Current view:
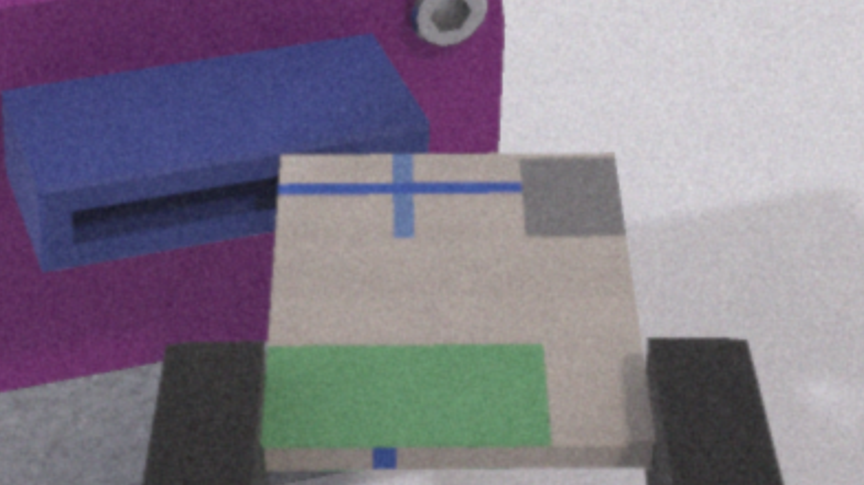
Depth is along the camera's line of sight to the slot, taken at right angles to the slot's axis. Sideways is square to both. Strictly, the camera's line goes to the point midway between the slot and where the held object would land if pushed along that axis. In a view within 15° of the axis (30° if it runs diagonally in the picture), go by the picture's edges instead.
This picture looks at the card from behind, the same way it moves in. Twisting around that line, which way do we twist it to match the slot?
Clockwise.
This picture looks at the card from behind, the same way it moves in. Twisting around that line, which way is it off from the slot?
Counterclockwise.
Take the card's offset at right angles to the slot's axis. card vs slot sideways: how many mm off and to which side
14.3 mm, right
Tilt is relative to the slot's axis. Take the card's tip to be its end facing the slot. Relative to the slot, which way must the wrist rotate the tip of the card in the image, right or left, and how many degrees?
Left, 17 degrees
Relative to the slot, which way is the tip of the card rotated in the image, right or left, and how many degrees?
Right, 17 degrees
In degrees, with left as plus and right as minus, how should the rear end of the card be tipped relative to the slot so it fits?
-17°
